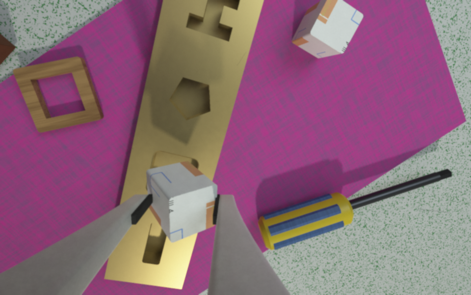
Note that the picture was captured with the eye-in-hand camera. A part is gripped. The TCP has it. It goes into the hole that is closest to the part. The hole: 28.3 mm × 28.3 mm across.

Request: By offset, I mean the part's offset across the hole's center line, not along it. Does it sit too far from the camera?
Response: No.

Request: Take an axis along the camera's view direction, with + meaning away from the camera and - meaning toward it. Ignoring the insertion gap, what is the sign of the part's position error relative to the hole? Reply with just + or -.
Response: -

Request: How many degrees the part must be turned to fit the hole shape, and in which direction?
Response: 16° clockwise

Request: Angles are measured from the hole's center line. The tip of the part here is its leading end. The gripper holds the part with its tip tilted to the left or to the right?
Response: The tip is tilted to the left.

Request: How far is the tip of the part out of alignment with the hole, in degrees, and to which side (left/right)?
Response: 29 degrees, left
